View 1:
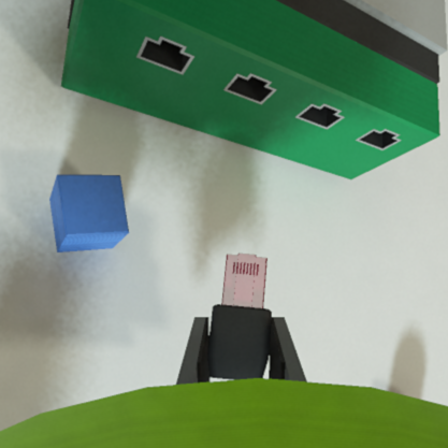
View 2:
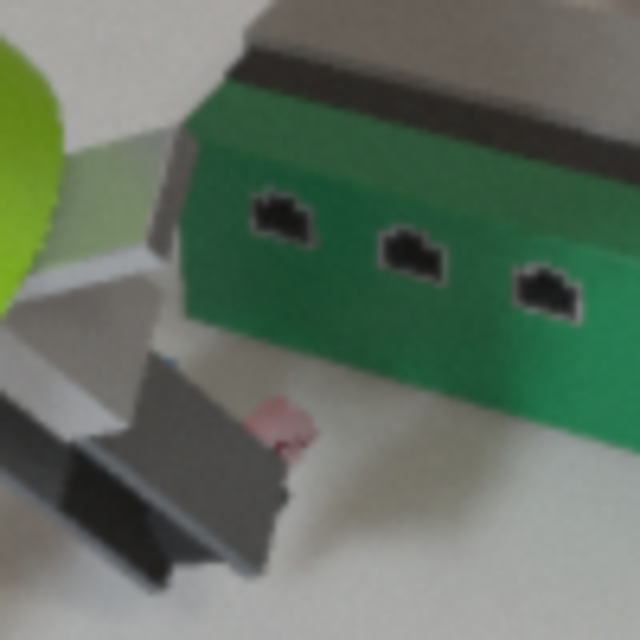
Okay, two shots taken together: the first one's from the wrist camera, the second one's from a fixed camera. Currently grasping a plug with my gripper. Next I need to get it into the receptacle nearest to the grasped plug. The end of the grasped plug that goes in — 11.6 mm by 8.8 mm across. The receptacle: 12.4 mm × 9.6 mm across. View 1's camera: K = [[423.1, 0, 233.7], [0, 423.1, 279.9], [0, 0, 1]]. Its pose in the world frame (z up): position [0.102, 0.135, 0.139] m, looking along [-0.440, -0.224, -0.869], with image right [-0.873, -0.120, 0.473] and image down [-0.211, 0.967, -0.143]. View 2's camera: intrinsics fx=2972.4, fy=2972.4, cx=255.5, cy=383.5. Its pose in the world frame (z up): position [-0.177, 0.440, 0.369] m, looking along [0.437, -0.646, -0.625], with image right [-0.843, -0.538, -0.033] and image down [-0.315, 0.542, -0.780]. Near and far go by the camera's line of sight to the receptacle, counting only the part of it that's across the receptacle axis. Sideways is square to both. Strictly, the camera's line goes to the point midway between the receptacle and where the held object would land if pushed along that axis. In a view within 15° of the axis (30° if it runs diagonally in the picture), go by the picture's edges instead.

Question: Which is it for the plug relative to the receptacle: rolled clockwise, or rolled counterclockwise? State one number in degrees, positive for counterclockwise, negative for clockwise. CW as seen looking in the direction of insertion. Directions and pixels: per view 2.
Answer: 28.4
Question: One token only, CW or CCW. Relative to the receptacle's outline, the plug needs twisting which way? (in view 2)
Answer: CW
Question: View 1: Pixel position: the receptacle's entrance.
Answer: (250, 89)
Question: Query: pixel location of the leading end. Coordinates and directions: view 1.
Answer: (246, 258)
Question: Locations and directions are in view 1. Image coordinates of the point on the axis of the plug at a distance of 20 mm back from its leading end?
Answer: (240, 327)
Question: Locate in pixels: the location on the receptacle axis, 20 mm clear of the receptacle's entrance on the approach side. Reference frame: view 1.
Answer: (247, 148)
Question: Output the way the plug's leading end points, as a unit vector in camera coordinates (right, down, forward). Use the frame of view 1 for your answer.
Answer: [0.09, -0.97, 0.21]
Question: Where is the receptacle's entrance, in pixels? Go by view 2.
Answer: (412, 257)
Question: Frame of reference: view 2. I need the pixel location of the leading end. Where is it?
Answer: (288, 423)
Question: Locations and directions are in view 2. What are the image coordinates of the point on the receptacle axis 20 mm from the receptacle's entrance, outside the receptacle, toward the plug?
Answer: (365, 315)
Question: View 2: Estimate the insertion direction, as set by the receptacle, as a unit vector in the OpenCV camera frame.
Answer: [0.47, -0.57, 0.68]
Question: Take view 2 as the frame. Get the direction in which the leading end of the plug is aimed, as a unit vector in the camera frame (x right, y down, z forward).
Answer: [0.51, -0.55, 0.66]
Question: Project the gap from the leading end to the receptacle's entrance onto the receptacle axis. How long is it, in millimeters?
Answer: 54.0 mm
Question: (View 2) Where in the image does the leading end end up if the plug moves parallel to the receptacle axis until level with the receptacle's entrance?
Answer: (419, 259)
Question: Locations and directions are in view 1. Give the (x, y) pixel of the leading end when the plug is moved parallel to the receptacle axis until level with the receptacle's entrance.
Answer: (254, 91)
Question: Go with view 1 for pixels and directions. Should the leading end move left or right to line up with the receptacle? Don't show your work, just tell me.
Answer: left
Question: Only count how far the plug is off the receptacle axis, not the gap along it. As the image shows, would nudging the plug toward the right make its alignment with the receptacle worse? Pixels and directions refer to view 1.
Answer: Yes
